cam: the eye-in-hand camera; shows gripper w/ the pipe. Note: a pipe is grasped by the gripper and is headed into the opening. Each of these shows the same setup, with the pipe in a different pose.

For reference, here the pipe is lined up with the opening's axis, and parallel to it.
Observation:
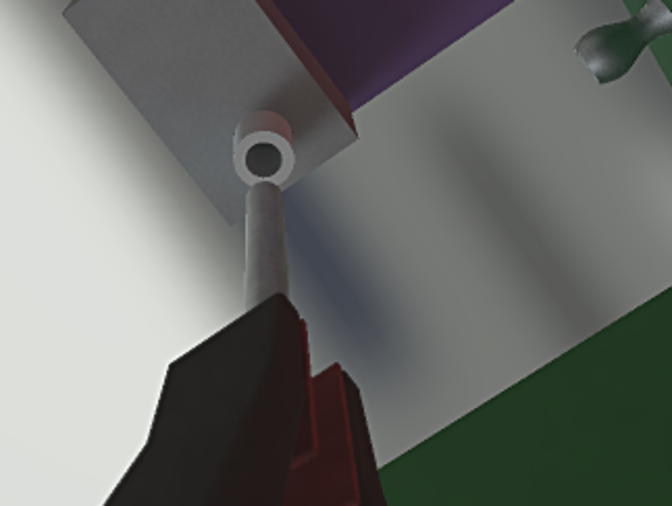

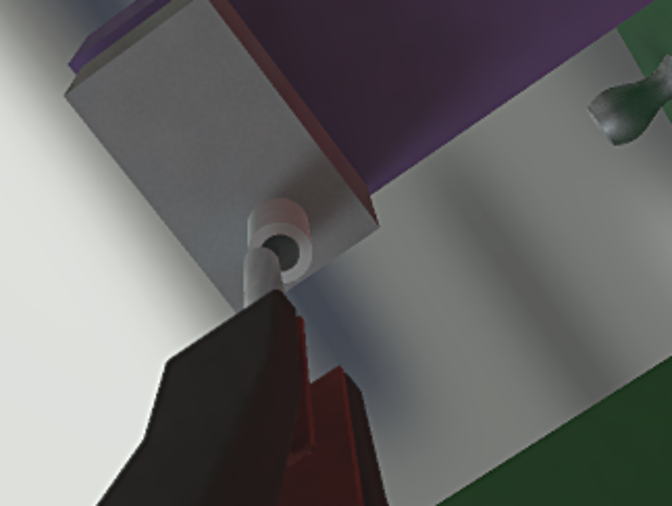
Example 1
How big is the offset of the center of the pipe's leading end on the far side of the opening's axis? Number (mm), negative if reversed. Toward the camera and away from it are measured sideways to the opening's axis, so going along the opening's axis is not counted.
+1.0
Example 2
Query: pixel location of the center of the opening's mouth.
(279, 253)

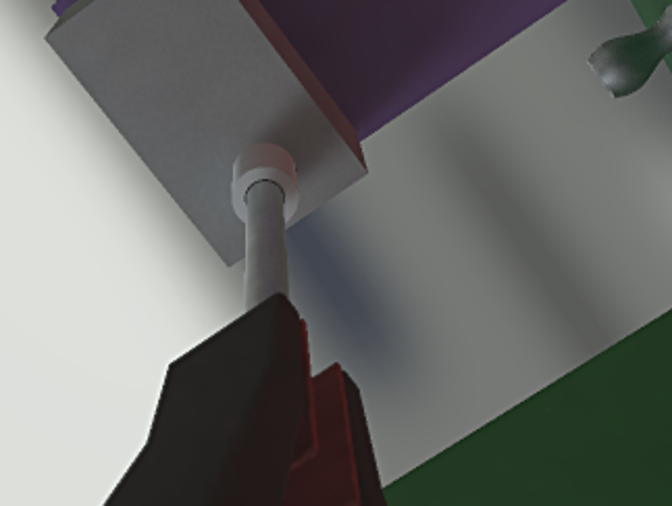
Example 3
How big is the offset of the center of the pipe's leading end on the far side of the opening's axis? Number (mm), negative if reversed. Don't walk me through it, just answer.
-0.1
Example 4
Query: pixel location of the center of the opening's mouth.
(265, 198)

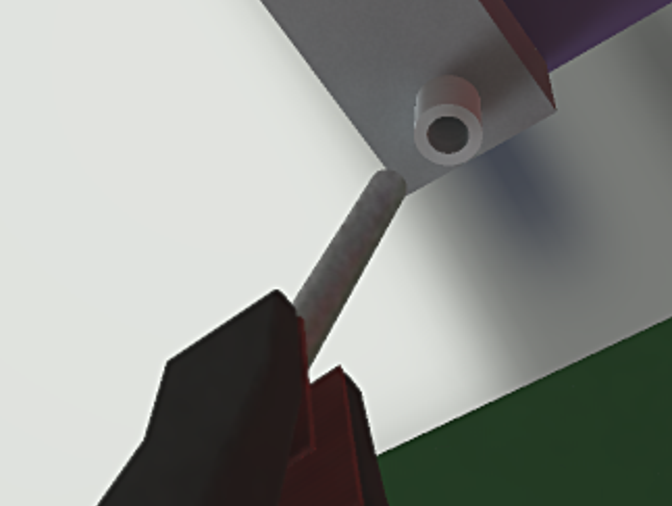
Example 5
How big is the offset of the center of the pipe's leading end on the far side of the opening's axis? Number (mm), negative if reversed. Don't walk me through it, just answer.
+7.0
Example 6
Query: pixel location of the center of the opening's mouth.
(447, 135)

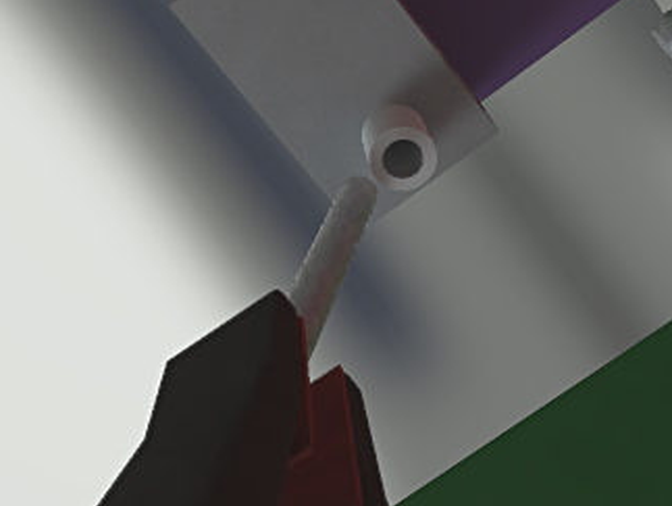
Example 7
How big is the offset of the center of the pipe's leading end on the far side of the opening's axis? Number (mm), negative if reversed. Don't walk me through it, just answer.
+3.1
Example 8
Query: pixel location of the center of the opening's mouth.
(402, 159)

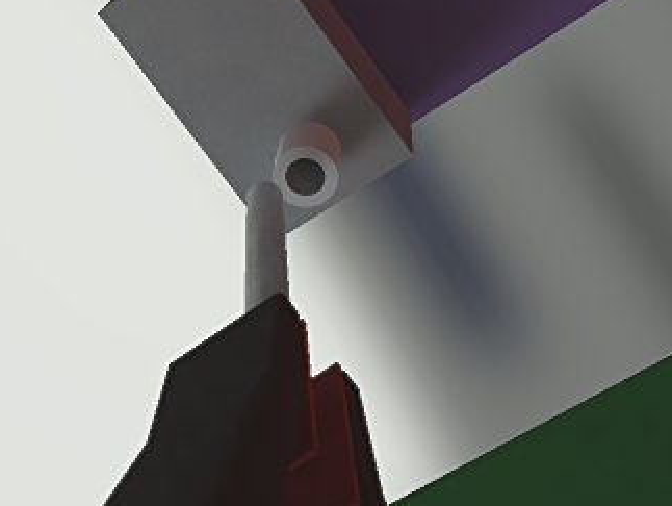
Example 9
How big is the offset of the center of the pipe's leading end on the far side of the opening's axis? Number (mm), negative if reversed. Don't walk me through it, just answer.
+3.6
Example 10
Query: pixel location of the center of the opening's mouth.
(305, 177)

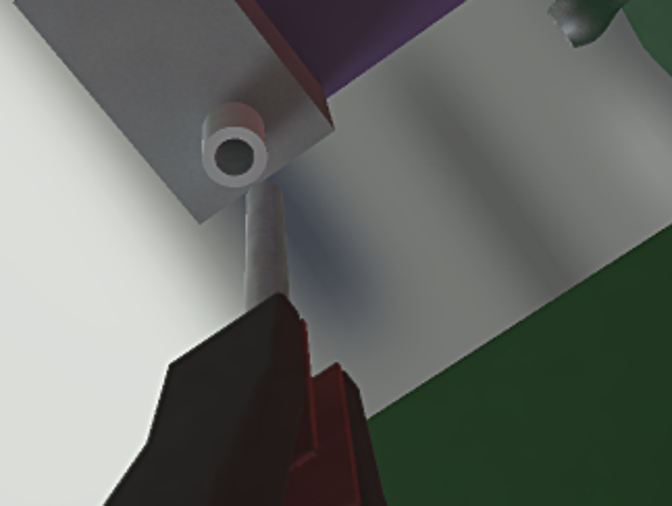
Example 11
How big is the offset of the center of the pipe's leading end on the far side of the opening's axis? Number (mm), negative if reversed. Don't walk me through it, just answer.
+5.7
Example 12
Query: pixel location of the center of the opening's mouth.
(234, 157)

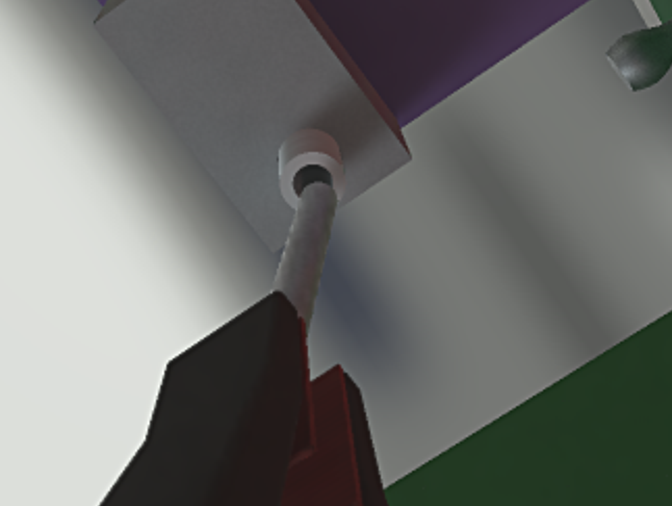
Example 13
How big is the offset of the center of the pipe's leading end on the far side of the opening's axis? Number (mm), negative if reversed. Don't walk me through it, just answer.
+1.8
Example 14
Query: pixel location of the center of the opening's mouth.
(312, 183)
